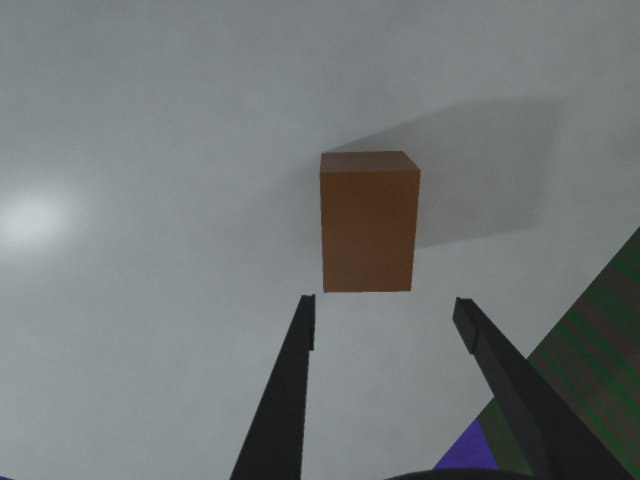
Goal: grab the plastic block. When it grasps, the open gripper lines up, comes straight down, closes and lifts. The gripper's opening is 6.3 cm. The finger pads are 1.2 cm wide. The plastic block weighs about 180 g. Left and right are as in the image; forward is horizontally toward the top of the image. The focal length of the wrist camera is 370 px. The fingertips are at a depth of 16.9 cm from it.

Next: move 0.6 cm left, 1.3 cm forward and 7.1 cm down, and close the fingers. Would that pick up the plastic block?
Yes.

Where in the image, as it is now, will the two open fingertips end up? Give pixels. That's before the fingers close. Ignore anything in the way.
[310, 221] and [412, 223]
